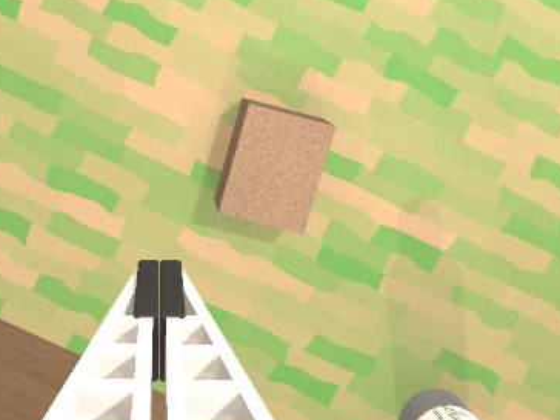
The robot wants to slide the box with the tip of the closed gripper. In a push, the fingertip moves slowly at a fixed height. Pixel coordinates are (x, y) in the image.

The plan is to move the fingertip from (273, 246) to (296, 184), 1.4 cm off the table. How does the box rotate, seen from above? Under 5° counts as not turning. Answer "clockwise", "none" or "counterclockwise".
counterclockwise
